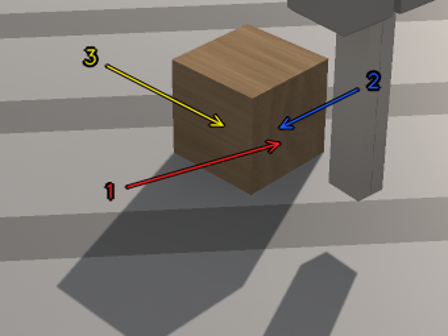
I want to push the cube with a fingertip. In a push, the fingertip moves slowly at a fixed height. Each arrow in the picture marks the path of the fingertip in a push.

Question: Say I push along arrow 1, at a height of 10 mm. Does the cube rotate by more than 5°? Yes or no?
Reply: Yes
